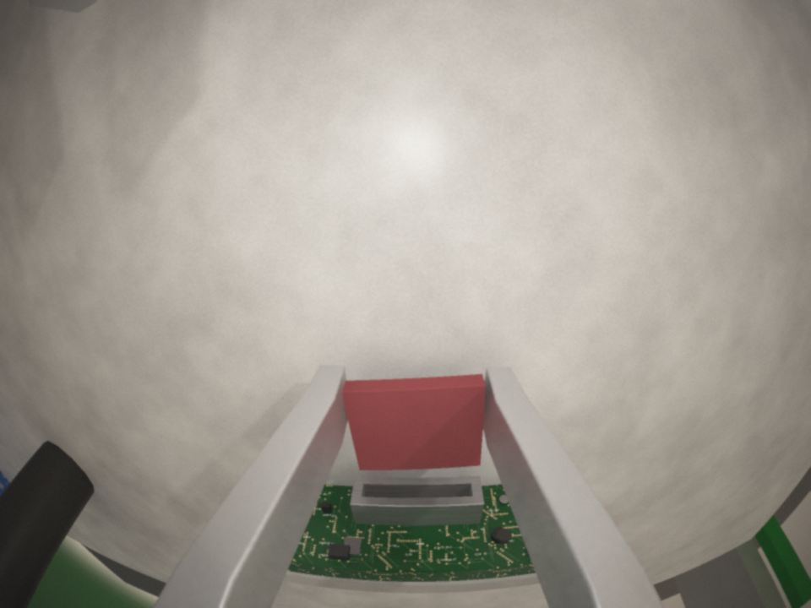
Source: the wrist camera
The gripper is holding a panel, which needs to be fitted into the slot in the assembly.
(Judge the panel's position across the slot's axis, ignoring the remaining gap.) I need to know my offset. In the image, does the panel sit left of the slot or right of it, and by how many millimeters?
Right of it, 1.2 mm

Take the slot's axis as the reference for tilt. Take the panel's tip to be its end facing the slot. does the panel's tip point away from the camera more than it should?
no

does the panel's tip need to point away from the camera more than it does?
yes

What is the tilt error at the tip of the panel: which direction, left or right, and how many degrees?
Right, 3°

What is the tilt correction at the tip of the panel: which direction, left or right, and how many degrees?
Left, 3°

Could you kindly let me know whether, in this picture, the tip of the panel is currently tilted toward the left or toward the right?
The tip is tilted toward the right.
